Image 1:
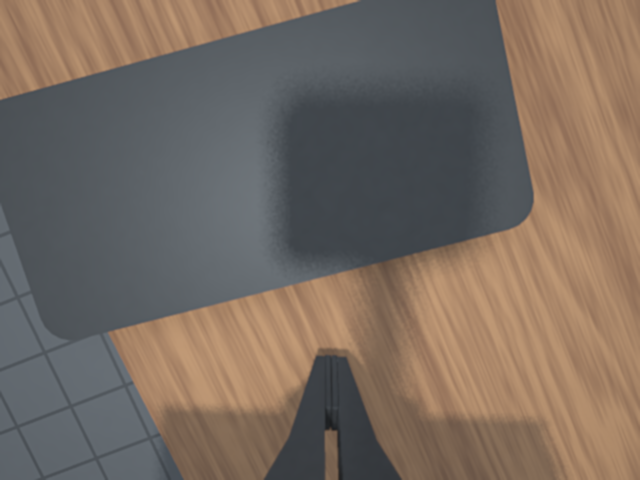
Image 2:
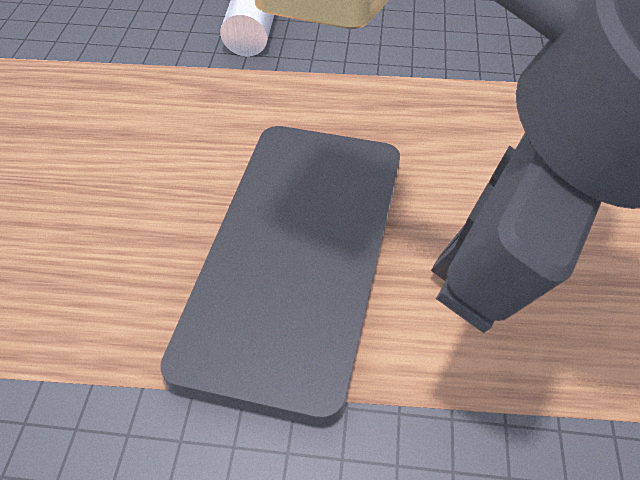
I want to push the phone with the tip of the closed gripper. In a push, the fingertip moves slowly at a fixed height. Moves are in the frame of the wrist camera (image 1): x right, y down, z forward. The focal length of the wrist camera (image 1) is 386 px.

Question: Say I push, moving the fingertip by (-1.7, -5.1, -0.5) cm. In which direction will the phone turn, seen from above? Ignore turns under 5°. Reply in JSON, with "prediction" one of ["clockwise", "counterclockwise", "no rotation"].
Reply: {"prediction": "no rotation"}
